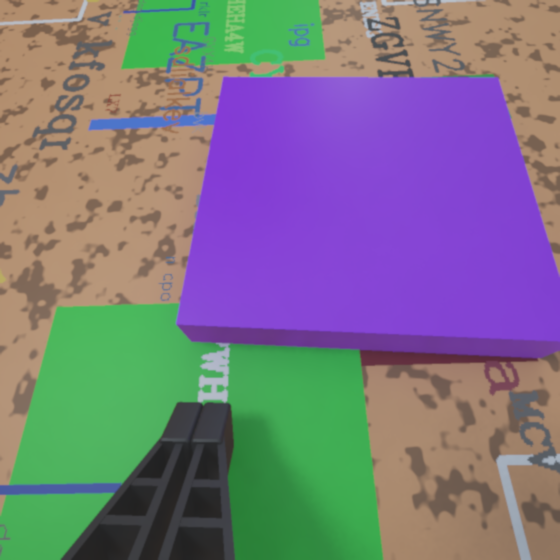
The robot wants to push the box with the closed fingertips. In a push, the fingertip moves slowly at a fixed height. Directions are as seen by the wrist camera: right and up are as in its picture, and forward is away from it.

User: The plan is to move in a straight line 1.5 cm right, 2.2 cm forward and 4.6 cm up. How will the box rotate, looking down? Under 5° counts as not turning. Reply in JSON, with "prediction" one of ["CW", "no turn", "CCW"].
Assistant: {"prediction": "CW"}
